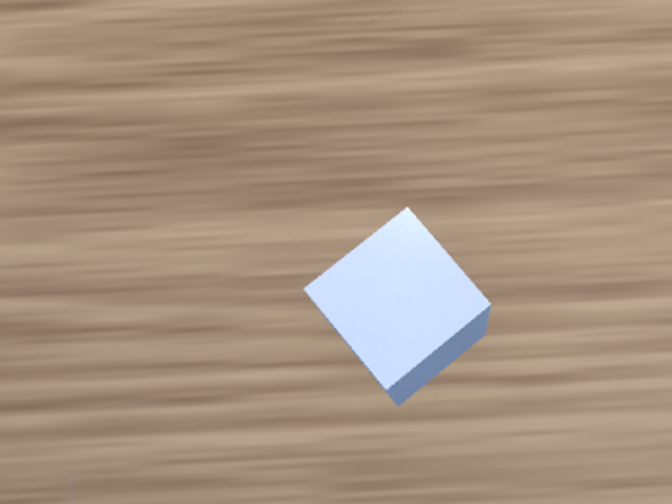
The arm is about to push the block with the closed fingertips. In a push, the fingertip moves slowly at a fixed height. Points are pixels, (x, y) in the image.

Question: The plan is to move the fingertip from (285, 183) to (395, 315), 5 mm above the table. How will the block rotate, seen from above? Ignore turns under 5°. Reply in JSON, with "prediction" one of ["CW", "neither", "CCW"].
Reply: {"prediction": "neither"}
